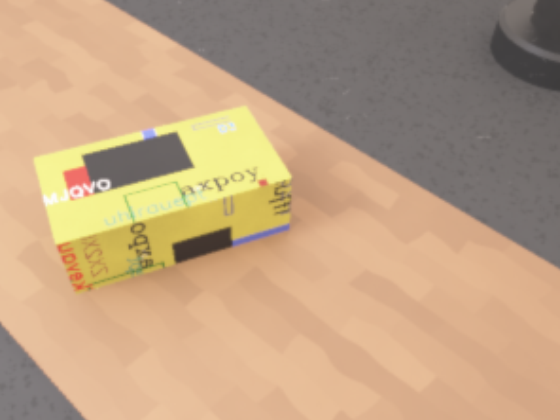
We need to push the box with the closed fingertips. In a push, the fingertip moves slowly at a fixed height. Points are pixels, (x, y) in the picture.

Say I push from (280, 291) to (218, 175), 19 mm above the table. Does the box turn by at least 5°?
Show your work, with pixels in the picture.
In the picture, it goes mostly up.
The center of mass is at (165, 195).
The push's line passes right of the center of mass.
Pushing up, right of the center of mass, turns it counterclockwise.
Answer: Yes
